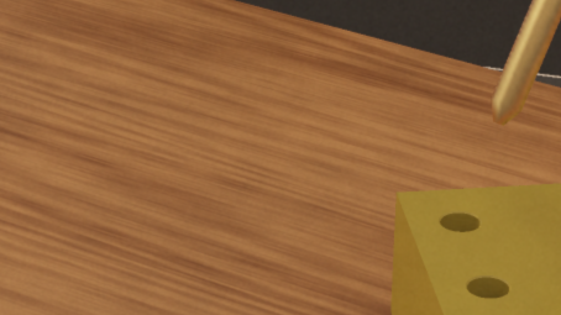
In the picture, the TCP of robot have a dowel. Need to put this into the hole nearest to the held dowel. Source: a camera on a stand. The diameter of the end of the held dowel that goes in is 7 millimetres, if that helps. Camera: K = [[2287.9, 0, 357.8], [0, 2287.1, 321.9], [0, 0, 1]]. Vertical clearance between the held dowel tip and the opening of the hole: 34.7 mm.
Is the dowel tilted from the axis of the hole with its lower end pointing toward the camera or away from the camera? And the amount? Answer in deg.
25° toward
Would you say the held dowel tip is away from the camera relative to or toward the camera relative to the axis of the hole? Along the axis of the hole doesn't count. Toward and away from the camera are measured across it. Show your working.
Lower end at (498, 123), hole at (488, 286)
Gap along the axis ≈ 34.7 mm
Pushed straight in, it lands at (488, 265)
Its miss has a component of 20.9 px away from the camera
Scale that way ≈ 2.33 px/mm
Offset = 20.9 / 2.33 = 9.0 mm
Final answer: Away
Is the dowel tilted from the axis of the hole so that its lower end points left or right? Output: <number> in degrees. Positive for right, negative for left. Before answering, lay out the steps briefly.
Lower end at (498, 123)
20 mm back along its center line: (535, 35)
If it were straight, that would be at (504, 36)
The difference has a component of 31.3 px right
At about 4.82 px/mm, that's 31.3 / 4.82 = 6.5 mm
Its rear end leans asin(6.5 / 20) = 19° that way, so its lower end points left
Final answer: -19
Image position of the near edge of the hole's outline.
(487, 297)
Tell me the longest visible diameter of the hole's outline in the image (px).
42
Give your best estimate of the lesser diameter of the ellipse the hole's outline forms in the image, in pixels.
21
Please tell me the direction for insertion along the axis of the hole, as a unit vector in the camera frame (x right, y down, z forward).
[-0.03, 0.85, 0.52]
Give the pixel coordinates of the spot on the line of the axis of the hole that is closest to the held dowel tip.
(498, 143)
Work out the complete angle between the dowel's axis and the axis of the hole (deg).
31
